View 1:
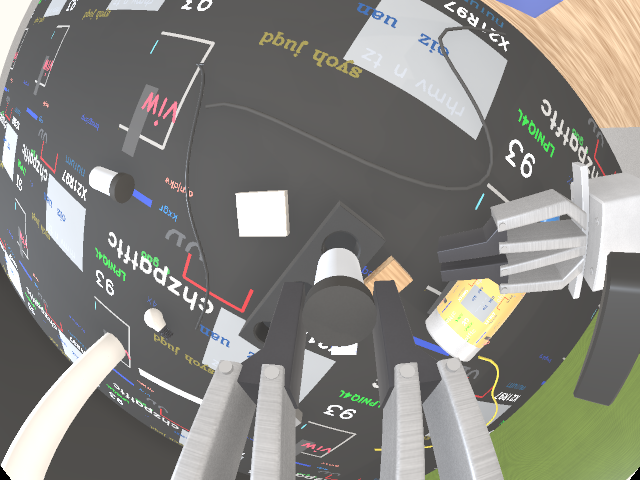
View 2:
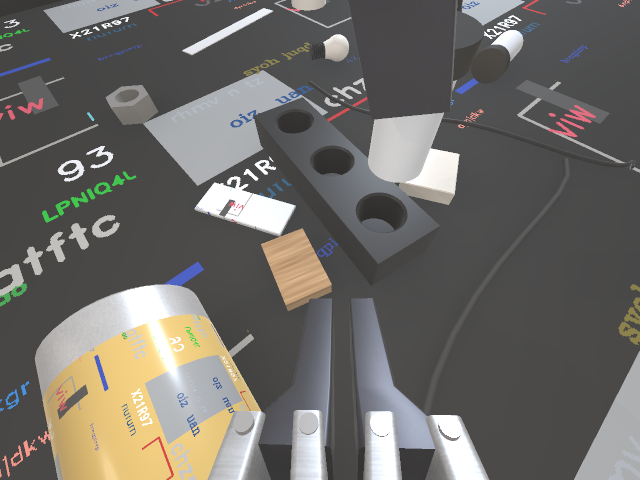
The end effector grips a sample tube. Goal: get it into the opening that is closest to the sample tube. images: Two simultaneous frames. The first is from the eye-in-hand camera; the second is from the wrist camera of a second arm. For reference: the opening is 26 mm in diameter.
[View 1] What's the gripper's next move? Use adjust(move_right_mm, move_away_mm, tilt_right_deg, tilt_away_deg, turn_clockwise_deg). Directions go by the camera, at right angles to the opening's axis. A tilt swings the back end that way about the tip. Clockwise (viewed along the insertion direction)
adjust(2.2, 0.4, 0, 0, 0)
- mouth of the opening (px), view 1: (341, 249)
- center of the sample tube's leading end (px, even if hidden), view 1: (338, 267)
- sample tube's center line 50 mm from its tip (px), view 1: (339, 313)
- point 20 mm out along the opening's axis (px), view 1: (341, 259)
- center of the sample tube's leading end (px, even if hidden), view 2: (394, 164)
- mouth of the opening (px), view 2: (381, 211)
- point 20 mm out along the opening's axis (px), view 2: (387, 187)
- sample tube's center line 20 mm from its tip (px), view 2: (404, 126)
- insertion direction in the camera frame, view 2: [0.02, 0.53, 0.85]
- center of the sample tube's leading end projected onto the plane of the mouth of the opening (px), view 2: (382, 208)
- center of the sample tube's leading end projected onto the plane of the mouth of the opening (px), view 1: (338, 249)
